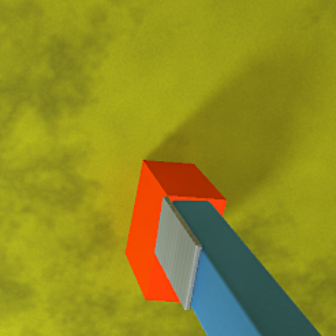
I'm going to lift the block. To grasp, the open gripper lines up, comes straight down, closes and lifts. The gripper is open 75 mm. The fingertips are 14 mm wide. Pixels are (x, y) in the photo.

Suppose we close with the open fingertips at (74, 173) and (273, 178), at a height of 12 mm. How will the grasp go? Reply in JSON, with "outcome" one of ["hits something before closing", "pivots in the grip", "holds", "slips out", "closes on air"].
{"outcome": "holds"}
